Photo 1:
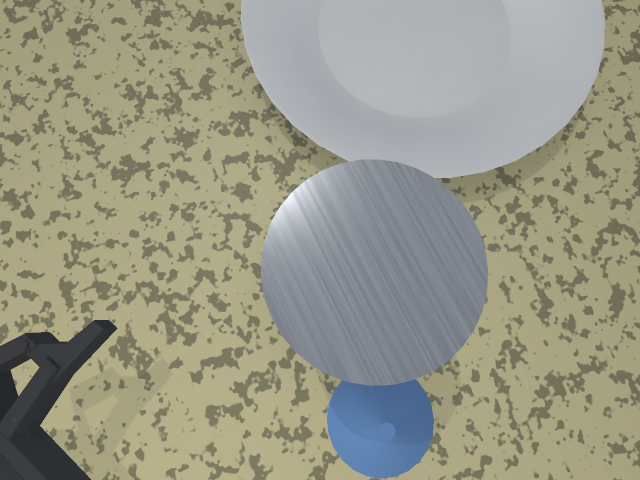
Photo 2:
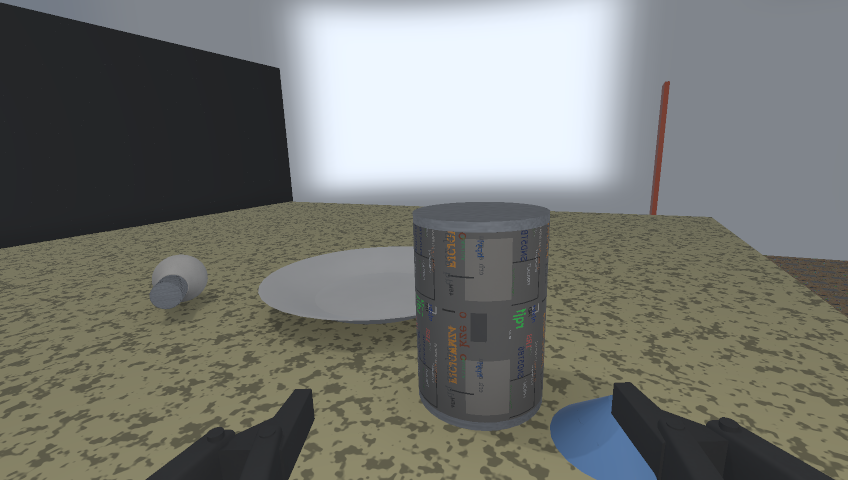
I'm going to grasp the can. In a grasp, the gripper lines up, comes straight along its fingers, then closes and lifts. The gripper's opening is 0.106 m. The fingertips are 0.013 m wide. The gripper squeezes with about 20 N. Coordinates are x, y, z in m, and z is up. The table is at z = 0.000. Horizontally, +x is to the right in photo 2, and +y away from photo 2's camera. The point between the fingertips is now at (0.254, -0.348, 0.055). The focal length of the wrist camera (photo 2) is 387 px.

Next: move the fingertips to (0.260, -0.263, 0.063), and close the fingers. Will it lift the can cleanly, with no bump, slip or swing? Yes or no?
Yes

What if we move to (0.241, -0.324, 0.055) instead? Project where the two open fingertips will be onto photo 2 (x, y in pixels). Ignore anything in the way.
(298, 369) and (553, 363)

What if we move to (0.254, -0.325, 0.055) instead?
(327, 369) and (584, 364)

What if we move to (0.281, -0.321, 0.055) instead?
(394, 362) and (646, 357)

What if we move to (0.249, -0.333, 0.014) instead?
(320, 470) and (576, 465)
